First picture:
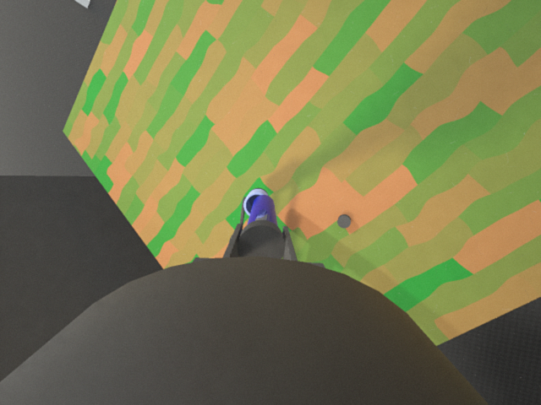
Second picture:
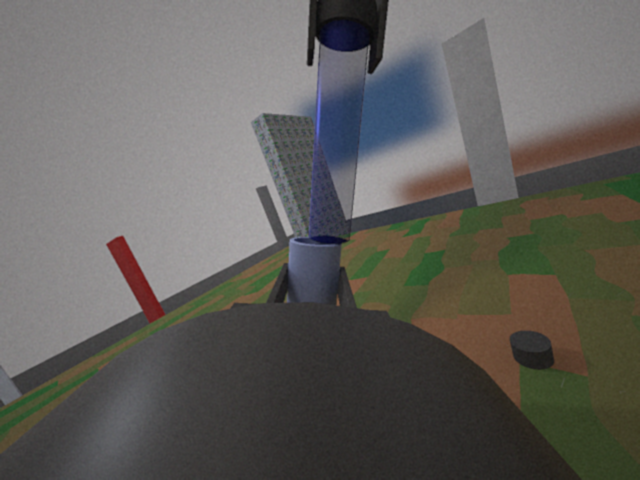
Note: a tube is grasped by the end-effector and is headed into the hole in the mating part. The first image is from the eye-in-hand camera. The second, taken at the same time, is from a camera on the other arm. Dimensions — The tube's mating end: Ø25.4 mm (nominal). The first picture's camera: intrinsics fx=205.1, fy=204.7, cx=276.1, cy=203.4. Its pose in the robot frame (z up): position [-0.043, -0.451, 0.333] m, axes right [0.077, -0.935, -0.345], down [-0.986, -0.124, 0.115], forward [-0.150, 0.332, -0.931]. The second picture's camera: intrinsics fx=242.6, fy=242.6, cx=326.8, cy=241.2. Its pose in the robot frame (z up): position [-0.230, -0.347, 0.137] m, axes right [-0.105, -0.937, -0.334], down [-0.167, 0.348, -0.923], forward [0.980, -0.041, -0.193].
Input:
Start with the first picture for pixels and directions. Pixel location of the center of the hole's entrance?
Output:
[256, 205]
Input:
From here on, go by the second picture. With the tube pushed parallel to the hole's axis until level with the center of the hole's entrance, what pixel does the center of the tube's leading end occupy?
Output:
[329, 241]
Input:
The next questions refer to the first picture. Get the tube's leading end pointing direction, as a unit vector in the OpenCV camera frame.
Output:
[-0.05, -0.23, 0.97]
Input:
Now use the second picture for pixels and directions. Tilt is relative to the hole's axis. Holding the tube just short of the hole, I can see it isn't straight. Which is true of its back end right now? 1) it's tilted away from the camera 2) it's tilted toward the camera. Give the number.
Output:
2
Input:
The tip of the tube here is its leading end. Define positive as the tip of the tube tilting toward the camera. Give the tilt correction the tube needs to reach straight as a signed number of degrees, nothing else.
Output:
4
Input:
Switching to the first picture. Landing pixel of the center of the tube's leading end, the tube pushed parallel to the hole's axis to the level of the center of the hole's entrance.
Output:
[263, 204]
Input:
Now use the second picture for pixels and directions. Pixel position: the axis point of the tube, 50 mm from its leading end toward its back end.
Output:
[335, 154]
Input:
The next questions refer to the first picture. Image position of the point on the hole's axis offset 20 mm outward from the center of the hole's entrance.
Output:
[256, 208]
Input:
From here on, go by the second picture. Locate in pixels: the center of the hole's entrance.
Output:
[316, 240]
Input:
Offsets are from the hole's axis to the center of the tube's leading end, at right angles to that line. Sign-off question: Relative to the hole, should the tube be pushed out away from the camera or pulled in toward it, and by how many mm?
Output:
In toward the camera, 2.1 mm
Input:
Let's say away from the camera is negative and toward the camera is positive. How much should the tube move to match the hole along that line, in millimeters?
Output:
+2.1 mm
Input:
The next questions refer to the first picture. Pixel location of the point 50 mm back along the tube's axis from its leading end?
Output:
[263, 216]
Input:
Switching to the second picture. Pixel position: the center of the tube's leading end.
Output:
[329, 239]
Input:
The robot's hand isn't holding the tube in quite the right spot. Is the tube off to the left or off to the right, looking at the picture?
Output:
It's off to the right.
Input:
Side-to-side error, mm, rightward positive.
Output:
8.0 mm
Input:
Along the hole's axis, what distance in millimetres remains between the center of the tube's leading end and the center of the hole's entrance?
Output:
1.1 mm
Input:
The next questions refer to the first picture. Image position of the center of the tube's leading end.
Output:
[263, 205]
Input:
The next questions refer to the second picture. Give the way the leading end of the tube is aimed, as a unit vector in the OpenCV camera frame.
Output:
[-0.07, 0.97, 0.23]
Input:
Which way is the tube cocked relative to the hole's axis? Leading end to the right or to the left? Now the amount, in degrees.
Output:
0°
